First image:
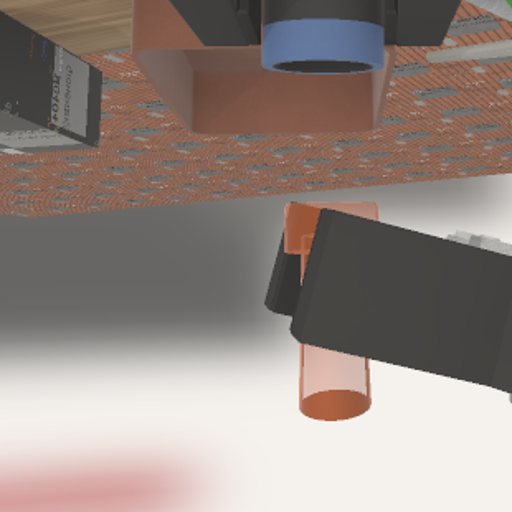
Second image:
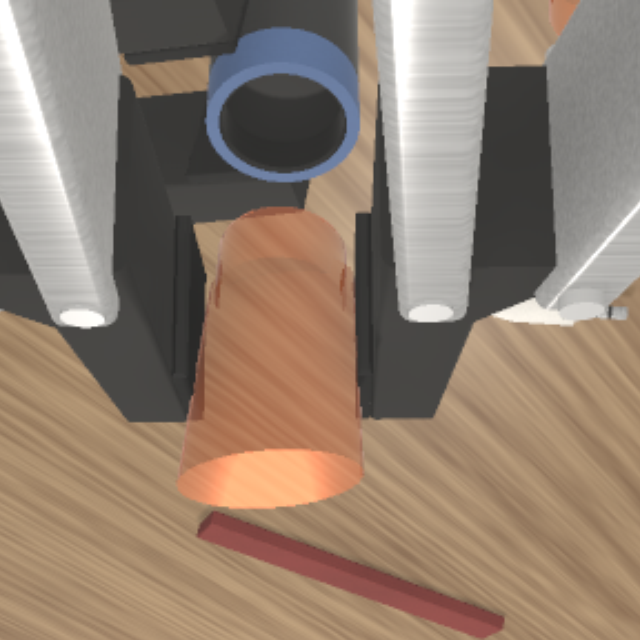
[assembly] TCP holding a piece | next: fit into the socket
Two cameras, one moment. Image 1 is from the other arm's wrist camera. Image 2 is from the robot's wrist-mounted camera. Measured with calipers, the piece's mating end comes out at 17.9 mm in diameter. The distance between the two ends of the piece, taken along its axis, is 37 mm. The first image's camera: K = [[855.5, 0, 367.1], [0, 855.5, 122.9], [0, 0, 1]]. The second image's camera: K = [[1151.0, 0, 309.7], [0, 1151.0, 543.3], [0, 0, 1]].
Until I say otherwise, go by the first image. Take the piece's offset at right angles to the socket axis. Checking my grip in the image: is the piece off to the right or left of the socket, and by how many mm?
Right, 1.6 mm
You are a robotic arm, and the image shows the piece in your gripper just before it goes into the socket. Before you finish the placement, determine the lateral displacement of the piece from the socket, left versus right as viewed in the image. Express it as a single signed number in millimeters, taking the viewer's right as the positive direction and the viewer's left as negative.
+1.6 mm
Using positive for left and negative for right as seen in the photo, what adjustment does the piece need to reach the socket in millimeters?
+1.6 mm
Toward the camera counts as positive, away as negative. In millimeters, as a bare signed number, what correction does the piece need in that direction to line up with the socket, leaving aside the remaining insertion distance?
0.8
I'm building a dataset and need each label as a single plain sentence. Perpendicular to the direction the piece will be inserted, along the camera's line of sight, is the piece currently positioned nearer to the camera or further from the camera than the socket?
It is positioned further from the camera.
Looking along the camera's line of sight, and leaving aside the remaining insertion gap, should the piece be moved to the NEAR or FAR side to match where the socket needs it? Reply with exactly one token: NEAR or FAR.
NEAR
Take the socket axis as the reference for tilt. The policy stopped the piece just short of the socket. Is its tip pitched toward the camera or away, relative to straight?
Its tip is pitched away from the camera.
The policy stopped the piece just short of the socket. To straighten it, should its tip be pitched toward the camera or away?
Its tip should be pitched toward the camera.
